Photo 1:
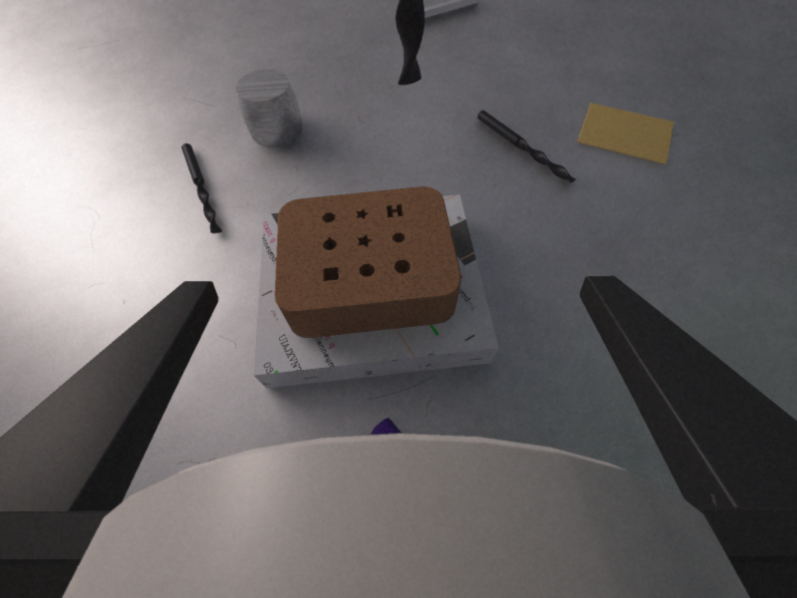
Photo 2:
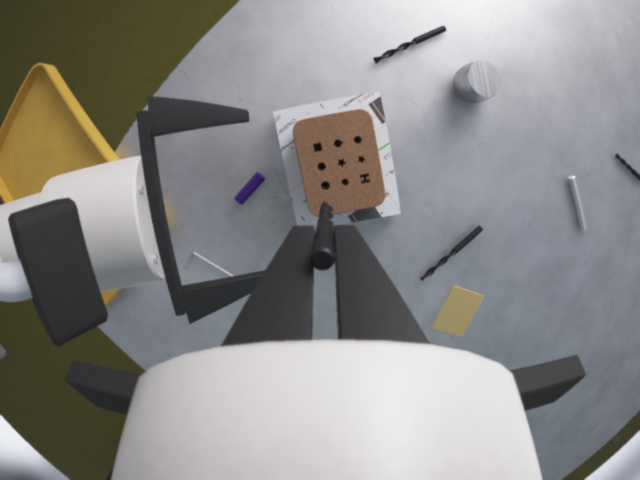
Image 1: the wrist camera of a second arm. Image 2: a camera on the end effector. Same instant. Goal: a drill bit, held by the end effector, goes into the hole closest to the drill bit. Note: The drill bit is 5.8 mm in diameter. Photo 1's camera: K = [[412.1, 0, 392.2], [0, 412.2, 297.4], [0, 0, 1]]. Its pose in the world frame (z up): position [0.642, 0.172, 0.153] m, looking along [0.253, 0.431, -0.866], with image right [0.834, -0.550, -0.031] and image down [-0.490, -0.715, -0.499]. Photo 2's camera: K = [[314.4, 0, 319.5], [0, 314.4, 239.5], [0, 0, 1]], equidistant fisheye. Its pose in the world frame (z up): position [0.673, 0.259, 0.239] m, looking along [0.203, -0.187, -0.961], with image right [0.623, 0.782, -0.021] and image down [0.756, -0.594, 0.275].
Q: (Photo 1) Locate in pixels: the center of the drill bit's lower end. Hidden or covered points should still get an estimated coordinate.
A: [409, 80]
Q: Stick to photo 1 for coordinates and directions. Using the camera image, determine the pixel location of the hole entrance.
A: [402, 266]
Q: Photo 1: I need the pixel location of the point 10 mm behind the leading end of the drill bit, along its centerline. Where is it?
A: [409, 32]
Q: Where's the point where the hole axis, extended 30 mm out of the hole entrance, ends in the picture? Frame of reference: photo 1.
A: [401, 211]
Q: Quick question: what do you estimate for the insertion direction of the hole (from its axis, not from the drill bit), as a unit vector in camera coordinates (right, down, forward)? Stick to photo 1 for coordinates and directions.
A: [0.03, 0.50, 0.87]
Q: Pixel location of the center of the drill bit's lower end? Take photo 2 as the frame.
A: [326, 207]
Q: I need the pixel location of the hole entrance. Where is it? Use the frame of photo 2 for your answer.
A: [325, 185]
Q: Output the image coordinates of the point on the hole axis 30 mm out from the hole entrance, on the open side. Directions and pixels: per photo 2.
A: [325, 191]
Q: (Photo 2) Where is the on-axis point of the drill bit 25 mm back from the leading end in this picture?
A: [325, 218]
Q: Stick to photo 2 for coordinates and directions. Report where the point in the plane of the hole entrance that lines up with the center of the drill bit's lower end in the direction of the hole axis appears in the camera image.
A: [326, 188]
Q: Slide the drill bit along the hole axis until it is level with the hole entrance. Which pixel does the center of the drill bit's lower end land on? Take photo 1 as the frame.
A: [408, 264]
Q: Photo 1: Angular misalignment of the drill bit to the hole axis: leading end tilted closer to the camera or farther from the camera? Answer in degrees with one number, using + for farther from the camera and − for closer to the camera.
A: 1
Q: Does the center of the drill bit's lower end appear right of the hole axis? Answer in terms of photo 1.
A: yes
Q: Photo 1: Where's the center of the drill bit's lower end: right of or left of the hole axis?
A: right
